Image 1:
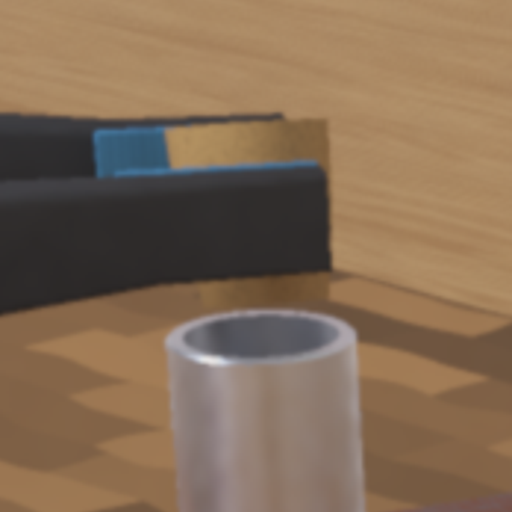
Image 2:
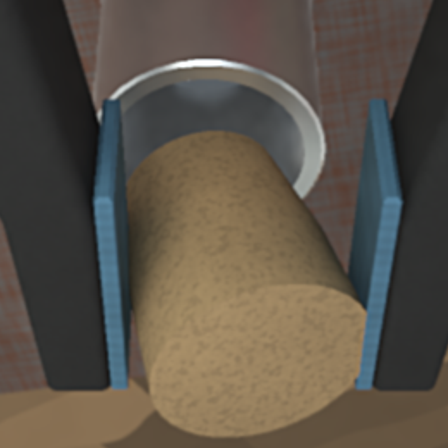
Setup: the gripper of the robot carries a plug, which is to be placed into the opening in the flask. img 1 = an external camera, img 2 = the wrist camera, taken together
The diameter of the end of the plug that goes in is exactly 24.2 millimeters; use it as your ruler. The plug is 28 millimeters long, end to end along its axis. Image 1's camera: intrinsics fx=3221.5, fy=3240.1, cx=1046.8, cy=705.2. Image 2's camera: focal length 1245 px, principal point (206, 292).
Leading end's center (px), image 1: (266, 302)
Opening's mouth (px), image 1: (261, 335)
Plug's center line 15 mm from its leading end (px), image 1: (256, 209)
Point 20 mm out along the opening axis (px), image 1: (253, 214)
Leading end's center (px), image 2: (200, 193)
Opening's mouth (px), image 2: (206, 156)
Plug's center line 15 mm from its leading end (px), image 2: (231, 278)
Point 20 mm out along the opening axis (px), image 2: (206, 272)
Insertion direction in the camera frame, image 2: [0.00, -0.75, 0.66]
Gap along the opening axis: 5.6 mm
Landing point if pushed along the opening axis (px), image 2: (200, 162)
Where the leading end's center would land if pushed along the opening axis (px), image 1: (268, 336)

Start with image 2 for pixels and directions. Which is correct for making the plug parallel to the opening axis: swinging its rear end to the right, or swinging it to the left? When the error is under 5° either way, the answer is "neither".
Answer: Left

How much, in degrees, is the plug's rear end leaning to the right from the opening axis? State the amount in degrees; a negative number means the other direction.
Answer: 14

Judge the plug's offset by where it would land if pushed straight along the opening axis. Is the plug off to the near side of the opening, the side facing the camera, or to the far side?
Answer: far

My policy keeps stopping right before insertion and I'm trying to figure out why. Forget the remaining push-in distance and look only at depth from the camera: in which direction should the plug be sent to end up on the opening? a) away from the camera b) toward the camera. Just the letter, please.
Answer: b

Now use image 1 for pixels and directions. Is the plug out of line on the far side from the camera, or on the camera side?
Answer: On the camera side, 0.6 mm.

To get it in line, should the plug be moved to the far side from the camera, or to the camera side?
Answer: To the far side from the camera, 0.6 mm.

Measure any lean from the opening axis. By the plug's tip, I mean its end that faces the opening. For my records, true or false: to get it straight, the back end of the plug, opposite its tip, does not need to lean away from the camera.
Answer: True

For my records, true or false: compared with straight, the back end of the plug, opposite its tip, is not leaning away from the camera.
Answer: False
